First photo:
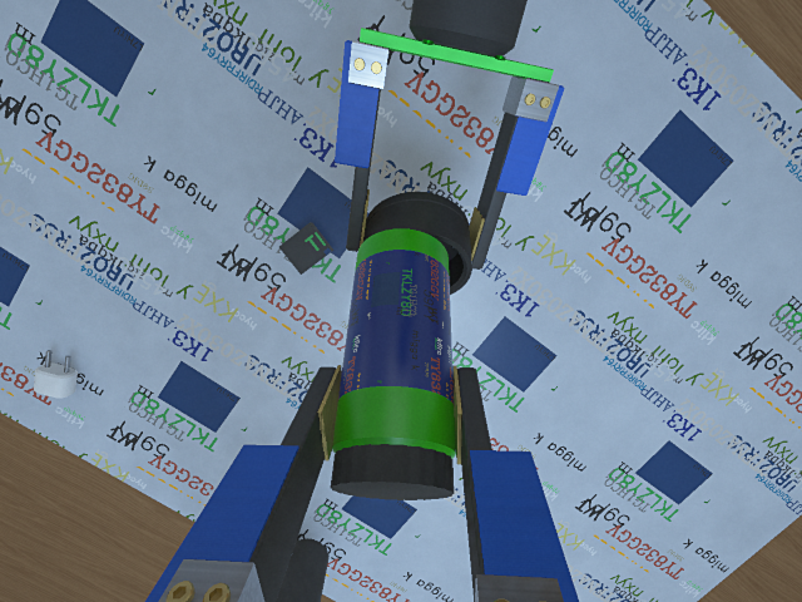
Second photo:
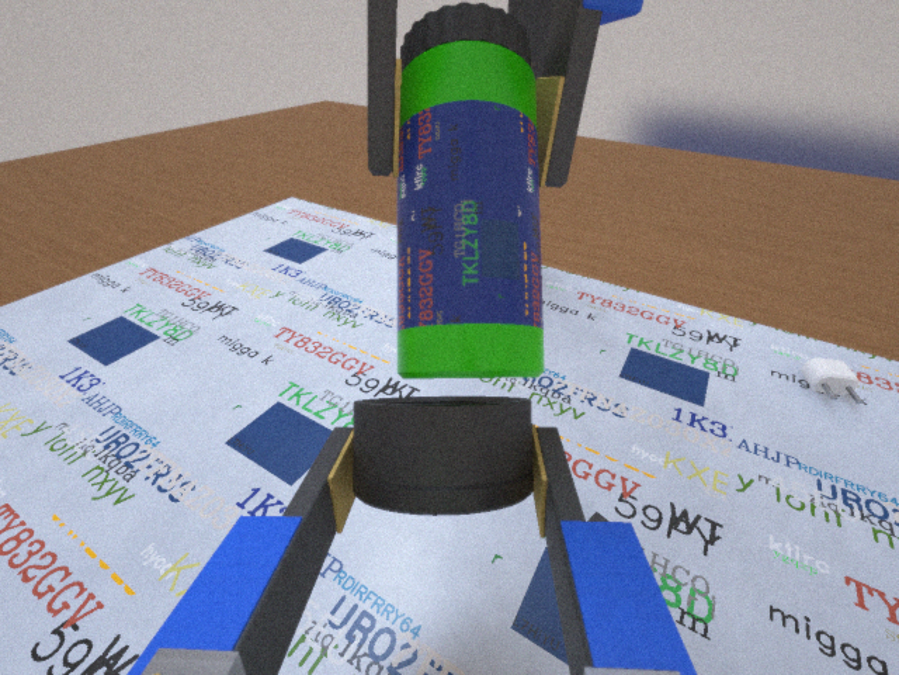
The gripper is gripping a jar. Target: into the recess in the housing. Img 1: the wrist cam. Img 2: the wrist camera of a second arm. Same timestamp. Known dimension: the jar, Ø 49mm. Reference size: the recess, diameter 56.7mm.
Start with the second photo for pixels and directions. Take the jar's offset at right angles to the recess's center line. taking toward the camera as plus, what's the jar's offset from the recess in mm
+20.8 mm
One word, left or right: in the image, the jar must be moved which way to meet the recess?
left
